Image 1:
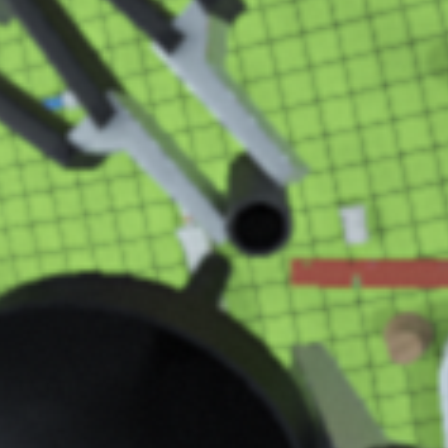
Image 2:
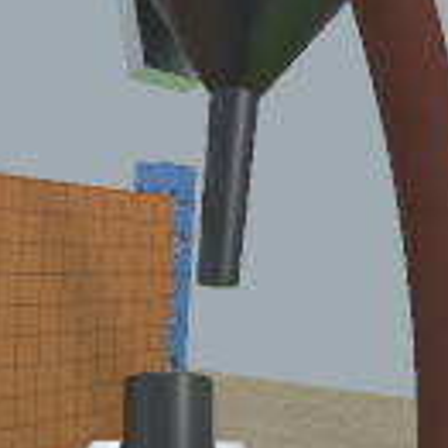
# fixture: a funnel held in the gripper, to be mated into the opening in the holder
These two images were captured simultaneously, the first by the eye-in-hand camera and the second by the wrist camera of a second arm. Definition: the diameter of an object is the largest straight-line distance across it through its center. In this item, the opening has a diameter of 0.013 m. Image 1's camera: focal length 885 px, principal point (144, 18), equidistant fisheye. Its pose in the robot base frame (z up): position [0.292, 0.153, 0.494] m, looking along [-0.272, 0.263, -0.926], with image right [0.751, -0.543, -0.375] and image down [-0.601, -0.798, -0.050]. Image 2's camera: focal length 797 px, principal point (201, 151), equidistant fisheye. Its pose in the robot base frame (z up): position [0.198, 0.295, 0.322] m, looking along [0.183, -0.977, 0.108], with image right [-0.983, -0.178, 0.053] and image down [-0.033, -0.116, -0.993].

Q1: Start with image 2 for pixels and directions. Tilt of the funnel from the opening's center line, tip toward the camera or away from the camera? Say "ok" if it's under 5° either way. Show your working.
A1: Tip at (217, 284)
50 mm back along its center line: (240, 34)
If it were straight, that would be at (215, 49)
The difference has a component of 18.5 px toward the camera
At about 2.7 px/mm, that's 18.5 / 2.7 = 6.9 mm
Its tail end leans asin(6.9 / 50) = 8° that way, so its tip points away from the camera
Answer: away

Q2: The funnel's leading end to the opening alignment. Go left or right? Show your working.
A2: Tip at (217, 284), opening at (168, 378)
Gap along the axis ≈ 16.4 mm
Pushed straight in, it lands at (217, 374)
Its miss has a component of 49.0 px right
Scale that way ≈ 5.59 px/mm
Offset = 49.0 / 5.59 = 8.8 mm
Answer: left

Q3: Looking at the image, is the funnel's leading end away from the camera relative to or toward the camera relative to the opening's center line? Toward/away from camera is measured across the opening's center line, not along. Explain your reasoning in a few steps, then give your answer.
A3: Image 2: tip at (217, 284), opening at (168, 378)
Image 1: tip at (215, 267), opening at (259, 227)
Let g be the gap along the axis, d the offset away from image 2's camera, and s the offset to the right in image 2
s ≈ 8.8 mm
In image 2 it looks 17.0 mm out along the axis: 0.99 g - 0.16 d = 17.0
In image 1 it looks 8.2 mm out along the axis: 0.37 g + 0.67 d + 0.64 s = 8.2
Solving: g = 16.3 mm, d = -5.2 mm
Answer: toward
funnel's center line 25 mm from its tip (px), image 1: (190, 316)
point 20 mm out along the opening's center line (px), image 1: (261, 261)
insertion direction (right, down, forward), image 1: [0.10, -0.14, 0.99]
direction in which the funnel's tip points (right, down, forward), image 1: [0.27, -0.12, 0.96]
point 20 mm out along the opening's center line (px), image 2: (169, 273)
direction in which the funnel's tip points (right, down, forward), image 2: [-0.10, 0.95, -0.30]
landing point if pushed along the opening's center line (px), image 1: (217, 239)
